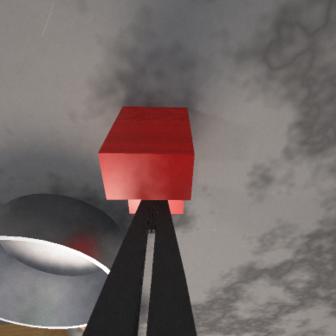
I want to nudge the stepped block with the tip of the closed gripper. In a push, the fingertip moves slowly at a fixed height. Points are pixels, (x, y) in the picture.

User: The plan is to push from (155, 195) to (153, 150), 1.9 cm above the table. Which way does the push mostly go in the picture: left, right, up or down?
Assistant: up

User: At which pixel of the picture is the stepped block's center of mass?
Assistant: (153, 160)

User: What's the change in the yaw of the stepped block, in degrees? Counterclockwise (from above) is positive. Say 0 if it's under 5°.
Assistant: 0
